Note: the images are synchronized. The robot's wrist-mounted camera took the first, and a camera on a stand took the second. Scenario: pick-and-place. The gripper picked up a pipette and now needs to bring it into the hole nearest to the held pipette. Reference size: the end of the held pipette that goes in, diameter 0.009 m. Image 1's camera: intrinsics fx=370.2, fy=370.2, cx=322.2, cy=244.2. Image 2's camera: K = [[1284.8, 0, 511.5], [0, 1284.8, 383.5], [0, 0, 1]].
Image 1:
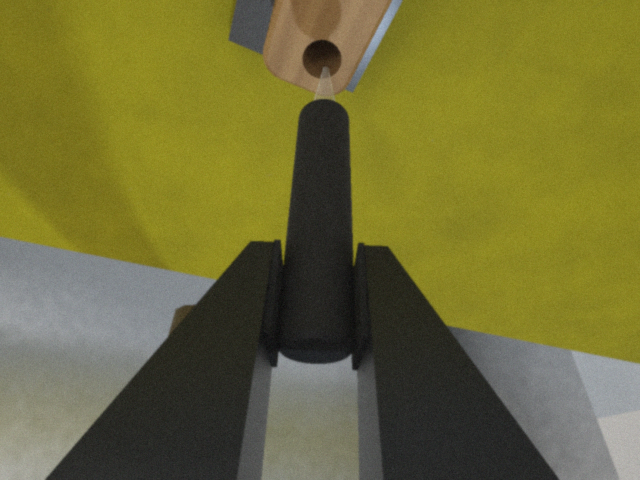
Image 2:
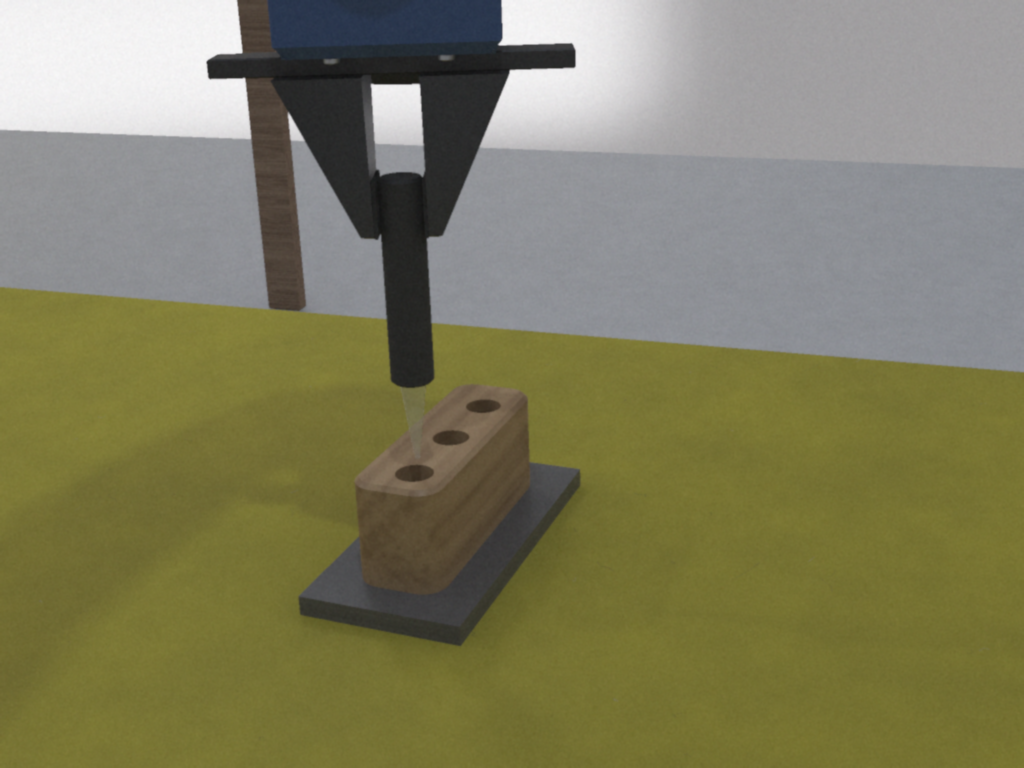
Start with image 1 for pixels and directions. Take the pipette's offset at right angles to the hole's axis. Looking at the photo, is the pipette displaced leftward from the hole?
No
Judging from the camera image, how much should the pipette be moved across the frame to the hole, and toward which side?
1.4 mm toward the left
